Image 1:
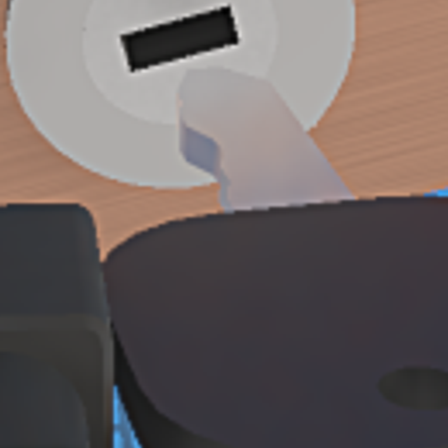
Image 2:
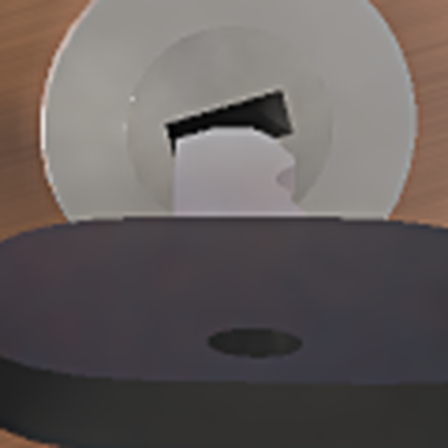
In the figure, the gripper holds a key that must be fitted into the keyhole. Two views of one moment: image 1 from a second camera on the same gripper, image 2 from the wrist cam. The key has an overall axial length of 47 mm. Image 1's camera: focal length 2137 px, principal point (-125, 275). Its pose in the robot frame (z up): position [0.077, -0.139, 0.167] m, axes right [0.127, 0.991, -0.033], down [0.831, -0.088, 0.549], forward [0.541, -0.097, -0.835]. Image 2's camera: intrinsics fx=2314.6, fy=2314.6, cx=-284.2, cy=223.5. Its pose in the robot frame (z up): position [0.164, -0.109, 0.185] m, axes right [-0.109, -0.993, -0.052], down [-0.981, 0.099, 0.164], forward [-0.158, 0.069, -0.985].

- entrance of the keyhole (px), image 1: (179, 38)
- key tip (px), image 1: (203, 85)
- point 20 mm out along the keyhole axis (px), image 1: (208, 194)
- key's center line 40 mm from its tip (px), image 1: (406, 399)
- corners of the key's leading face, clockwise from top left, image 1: (187, 69), (219, 66), (218, 101), (186, 104)
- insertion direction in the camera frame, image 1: [0.03, -0.55, 0.84]
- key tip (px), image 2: (233, 147)
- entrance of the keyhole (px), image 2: (229, 128)
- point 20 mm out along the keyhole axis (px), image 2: (290, 174)
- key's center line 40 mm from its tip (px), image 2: (253, 365)
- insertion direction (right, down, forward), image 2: [0.05, -0.16, 0.99]
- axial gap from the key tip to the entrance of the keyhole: 0.70 cm
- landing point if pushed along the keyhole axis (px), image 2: (215, 132)
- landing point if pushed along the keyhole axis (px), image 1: (193, 35)
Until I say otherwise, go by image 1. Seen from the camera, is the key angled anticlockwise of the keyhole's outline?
No
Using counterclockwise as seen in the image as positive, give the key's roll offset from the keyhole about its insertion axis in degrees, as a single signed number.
-15.1
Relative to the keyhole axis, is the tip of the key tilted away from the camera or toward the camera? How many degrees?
away, 4.4°
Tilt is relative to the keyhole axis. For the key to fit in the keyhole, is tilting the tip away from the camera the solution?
No
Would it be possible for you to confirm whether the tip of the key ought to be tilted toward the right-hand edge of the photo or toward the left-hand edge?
It ought to be tilted toward the right-hand edge.
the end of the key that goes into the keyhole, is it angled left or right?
left
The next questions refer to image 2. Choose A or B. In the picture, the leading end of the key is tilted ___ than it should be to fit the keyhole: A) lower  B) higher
B
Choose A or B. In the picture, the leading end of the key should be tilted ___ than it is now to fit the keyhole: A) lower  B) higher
A
